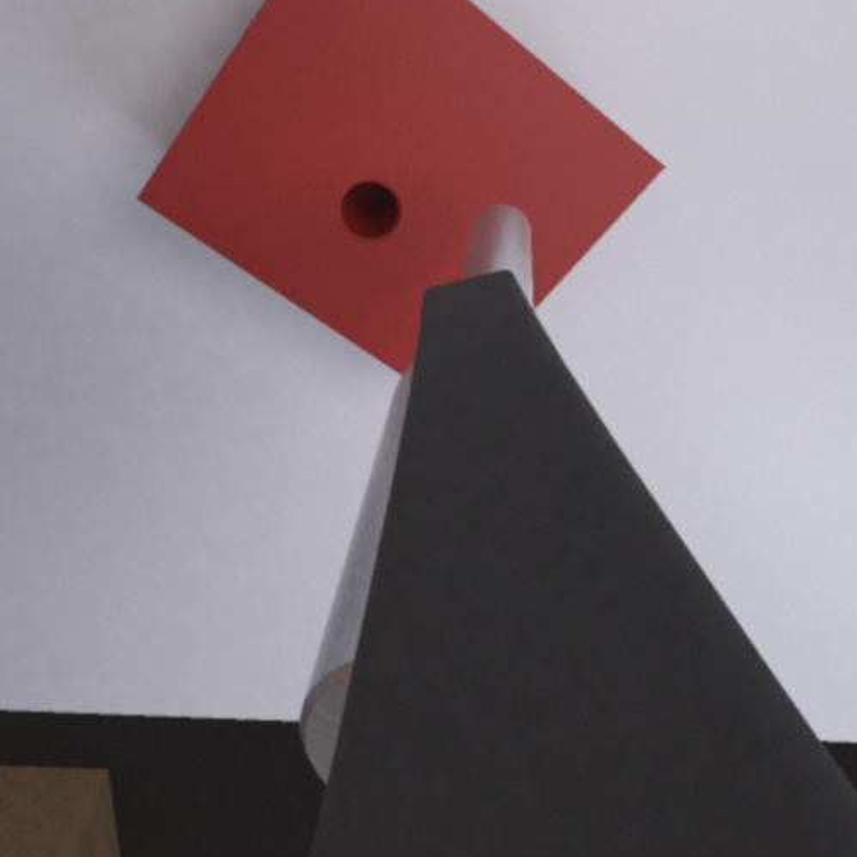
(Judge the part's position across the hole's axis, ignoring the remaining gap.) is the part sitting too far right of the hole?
yes
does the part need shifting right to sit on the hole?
no
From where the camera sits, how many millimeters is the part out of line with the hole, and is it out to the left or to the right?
23 mm, to the right
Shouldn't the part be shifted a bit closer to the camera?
No
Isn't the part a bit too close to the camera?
Yes
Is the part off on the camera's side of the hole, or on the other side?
the camera's side
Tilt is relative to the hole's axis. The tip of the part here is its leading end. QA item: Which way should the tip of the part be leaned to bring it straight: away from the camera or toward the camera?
The tip should be leaned 4° away from the camera.
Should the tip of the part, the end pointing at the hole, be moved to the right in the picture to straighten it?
No
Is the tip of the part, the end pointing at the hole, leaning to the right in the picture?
Yes
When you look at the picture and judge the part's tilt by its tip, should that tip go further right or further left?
The tip should go further left.
